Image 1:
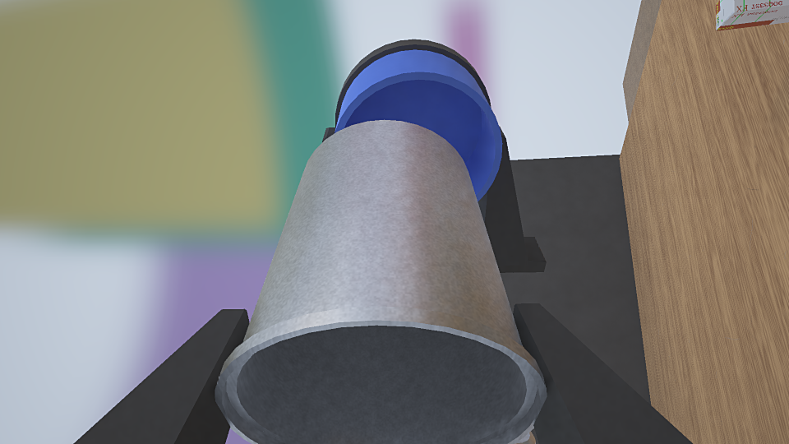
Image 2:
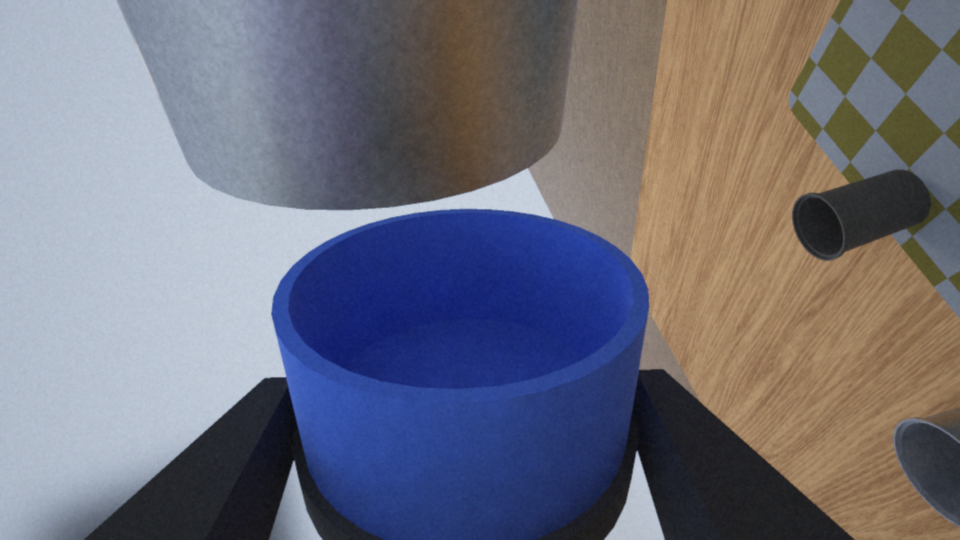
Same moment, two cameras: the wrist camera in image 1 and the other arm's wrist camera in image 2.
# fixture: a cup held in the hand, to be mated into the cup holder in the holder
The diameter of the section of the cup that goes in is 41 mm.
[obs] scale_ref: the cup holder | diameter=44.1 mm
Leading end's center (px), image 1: (386, 195)
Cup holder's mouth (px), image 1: (417, 158)
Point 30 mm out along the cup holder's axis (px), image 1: (424, 217)
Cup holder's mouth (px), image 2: (461, 276)
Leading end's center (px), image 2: (381, 122)
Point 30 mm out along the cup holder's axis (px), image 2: (453, 29)
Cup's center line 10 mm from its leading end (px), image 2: (368, 27)
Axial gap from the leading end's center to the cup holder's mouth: 2.0 cm
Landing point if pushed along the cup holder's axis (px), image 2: (396, 277)
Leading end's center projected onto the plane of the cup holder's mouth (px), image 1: (386, 157)
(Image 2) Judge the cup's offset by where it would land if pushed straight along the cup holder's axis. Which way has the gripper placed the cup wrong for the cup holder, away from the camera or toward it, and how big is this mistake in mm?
Away from the camera, 1 mm.
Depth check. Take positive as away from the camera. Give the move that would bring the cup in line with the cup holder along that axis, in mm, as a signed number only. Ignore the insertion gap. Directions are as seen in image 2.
-1
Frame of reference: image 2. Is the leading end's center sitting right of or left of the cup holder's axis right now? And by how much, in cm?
0.9 cm left
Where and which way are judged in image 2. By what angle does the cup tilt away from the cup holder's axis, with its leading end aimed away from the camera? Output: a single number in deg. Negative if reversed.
7
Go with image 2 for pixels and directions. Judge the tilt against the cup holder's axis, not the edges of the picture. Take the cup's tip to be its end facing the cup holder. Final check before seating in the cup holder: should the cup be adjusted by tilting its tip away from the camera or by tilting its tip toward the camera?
It should be adjusted by tilting its tip 7° toward the camera.
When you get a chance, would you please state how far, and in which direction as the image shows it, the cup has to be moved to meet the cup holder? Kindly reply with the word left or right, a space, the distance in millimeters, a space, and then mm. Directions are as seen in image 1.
right 9 mm
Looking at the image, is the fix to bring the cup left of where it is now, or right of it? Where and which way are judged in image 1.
The fix is to bring it right.
